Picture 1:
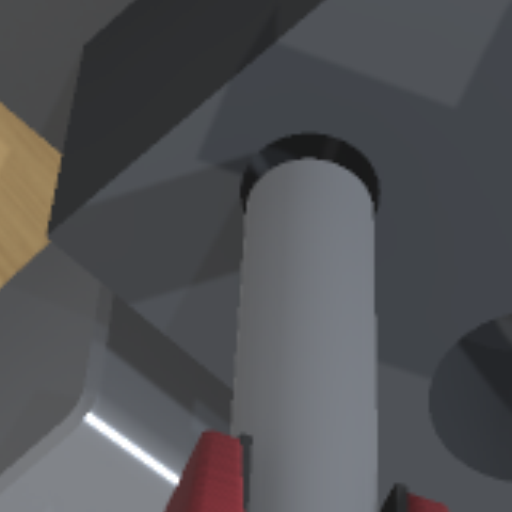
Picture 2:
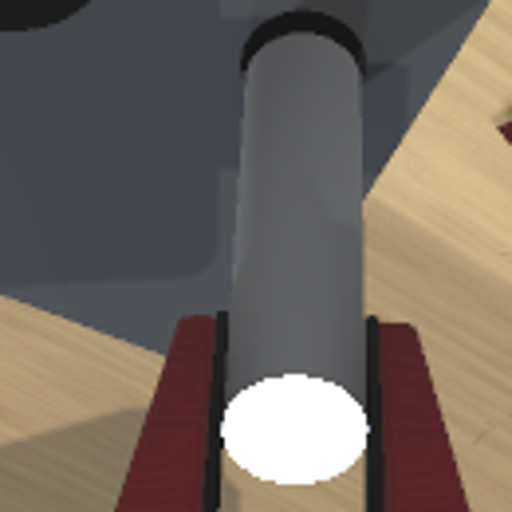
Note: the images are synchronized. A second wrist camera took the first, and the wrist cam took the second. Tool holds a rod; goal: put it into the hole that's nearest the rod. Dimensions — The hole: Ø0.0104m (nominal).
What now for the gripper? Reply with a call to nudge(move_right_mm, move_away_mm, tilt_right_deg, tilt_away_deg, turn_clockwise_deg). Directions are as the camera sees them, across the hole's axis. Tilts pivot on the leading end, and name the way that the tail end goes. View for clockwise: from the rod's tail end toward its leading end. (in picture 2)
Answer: nudge(0.0, 0.0, 0, 0, 0)
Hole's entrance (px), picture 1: x=310, y=193
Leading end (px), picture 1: x=309, y=213
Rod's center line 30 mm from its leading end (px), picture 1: x=302, y=475
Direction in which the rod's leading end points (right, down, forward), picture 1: [-0.01, -0.62, 0.79]
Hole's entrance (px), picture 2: x=303, y=65
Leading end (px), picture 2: x=303, y=82
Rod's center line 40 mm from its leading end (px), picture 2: x=295, y=413
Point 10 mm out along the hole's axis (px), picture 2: x=302, y=132
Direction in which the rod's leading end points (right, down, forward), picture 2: [-0.01, -0.62, 0.79]
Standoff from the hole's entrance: 0.27 cm
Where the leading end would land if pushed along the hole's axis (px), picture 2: x=303, y=65
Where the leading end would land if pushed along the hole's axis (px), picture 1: x=310, y=193
